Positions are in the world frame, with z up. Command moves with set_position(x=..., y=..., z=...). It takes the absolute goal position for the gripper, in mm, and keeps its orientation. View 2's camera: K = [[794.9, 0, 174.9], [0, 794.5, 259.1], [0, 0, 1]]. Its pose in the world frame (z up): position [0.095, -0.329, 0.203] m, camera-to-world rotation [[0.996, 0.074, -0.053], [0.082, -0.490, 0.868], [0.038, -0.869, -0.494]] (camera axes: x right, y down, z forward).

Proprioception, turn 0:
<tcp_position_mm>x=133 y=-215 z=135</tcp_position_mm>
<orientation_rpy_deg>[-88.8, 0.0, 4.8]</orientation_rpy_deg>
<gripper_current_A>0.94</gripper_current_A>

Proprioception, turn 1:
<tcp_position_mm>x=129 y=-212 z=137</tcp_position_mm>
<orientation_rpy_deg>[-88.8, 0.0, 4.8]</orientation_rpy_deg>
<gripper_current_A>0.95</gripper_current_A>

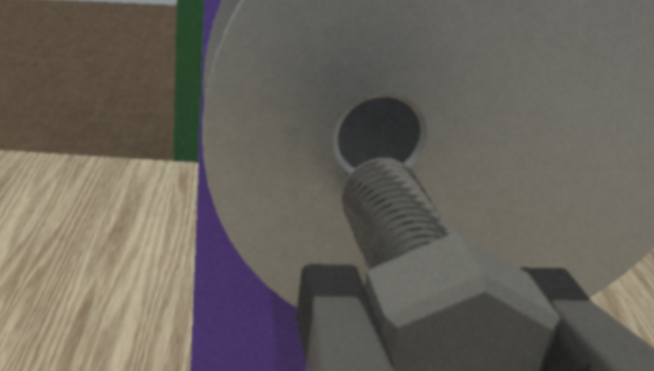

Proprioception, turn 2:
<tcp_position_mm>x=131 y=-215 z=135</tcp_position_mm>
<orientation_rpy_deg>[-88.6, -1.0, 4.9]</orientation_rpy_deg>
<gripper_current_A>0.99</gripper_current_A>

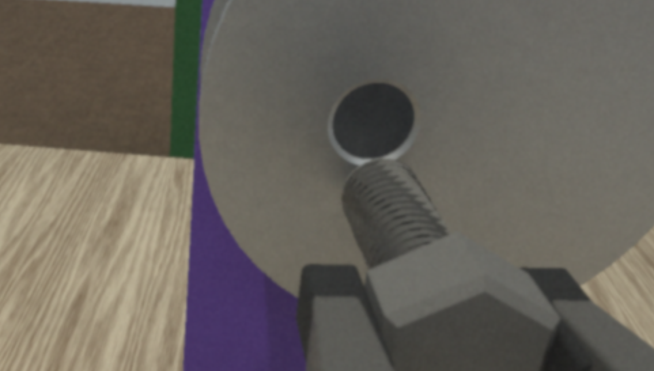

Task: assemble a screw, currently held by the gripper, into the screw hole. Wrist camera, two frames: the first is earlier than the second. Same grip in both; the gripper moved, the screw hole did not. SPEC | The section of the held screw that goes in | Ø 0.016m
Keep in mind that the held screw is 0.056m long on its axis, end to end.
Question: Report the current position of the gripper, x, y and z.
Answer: x=131 y=-215 z=135
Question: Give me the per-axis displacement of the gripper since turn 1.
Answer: x=2 y=-3 z=-2
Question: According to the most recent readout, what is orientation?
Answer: [-88.6, -1.0, 4.9]
